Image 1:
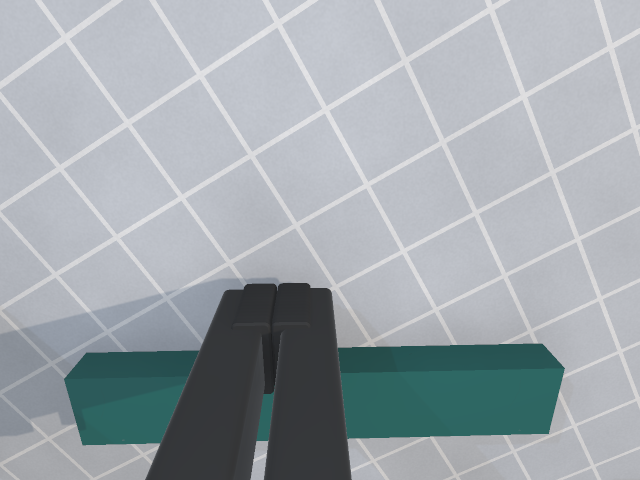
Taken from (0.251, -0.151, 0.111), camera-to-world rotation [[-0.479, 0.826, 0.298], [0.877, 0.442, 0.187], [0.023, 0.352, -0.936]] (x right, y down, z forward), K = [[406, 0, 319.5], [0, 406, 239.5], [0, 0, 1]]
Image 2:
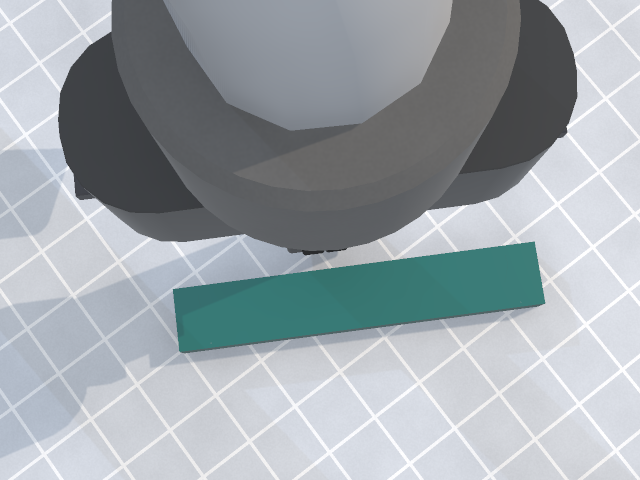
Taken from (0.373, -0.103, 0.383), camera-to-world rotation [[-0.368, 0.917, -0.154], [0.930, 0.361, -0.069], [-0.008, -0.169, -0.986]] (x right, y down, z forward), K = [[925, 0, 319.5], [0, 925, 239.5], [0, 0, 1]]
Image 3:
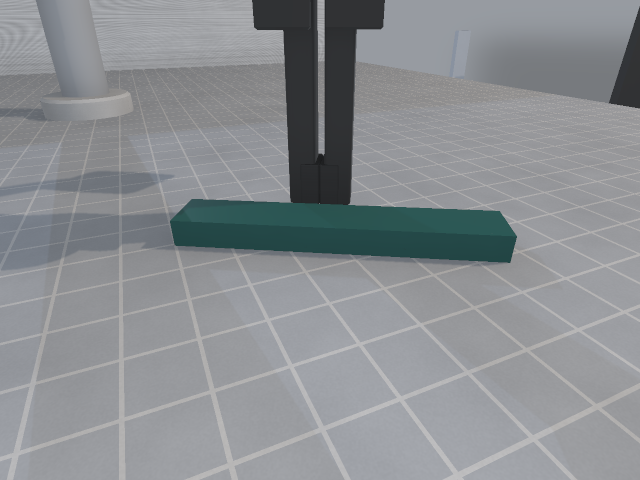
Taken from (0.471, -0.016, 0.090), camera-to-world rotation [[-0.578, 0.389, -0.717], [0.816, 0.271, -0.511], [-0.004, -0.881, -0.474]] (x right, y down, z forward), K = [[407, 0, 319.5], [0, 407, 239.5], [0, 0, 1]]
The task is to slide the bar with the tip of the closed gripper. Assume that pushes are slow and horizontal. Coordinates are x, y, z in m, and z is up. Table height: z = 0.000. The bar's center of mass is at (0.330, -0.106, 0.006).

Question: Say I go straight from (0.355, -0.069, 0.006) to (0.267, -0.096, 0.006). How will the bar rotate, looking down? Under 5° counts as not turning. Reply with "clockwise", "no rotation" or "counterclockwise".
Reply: counterclockwise
